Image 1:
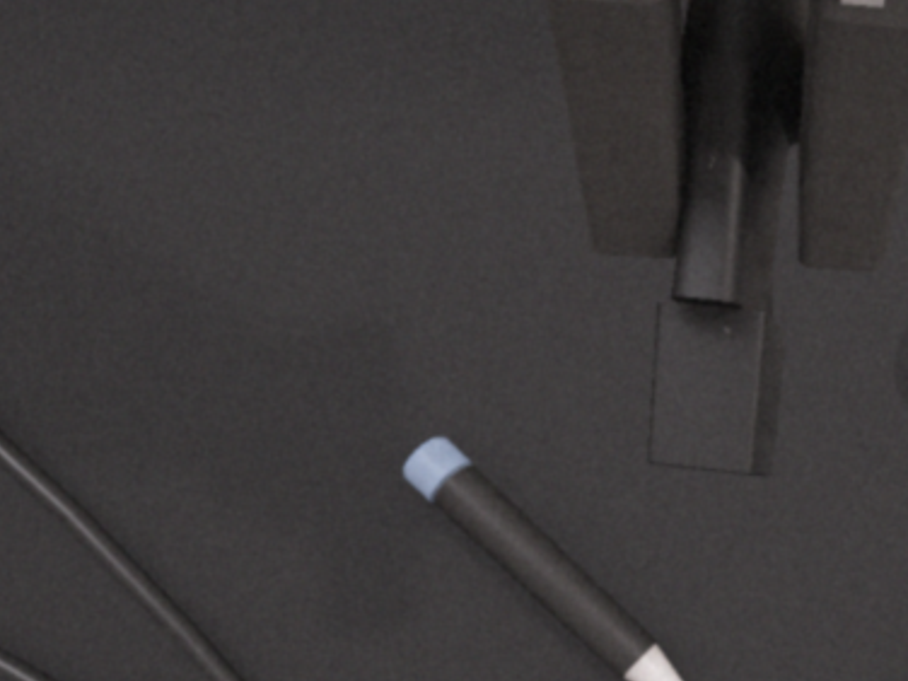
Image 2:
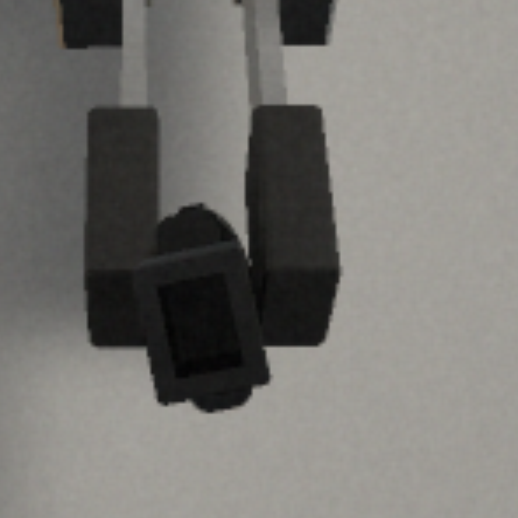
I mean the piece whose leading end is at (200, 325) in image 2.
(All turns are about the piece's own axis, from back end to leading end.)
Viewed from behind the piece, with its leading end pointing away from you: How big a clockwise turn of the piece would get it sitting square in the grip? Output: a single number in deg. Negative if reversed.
-12
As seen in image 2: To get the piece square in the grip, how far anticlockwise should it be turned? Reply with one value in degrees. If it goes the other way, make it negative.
-12
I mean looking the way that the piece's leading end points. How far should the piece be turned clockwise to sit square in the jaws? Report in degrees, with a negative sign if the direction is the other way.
-12
